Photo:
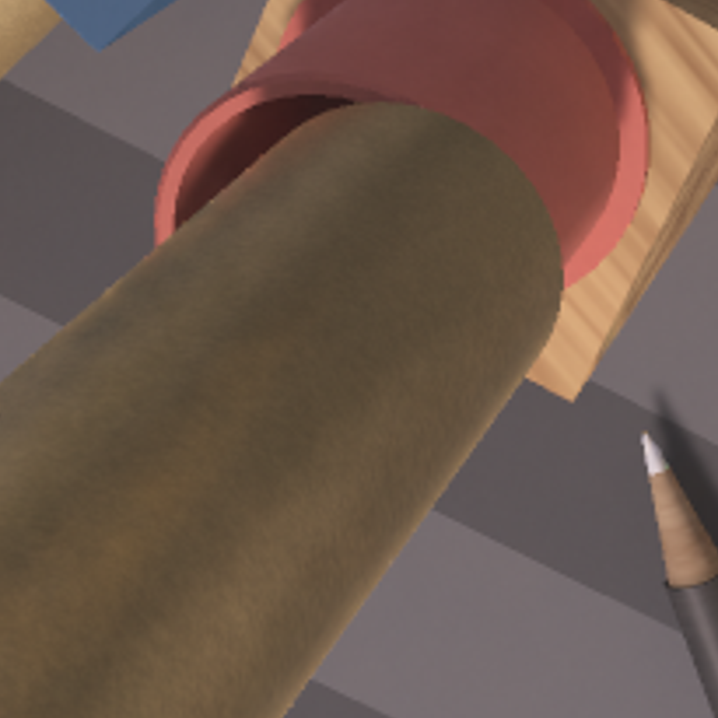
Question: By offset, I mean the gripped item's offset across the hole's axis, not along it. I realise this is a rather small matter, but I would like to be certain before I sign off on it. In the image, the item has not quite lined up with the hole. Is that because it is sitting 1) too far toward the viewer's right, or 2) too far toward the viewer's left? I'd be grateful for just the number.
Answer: 1
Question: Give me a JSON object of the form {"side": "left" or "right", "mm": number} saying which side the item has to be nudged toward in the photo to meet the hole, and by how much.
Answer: {"side": "left", "mm": 4.7}
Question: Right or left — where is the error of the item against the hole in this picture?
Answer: Right
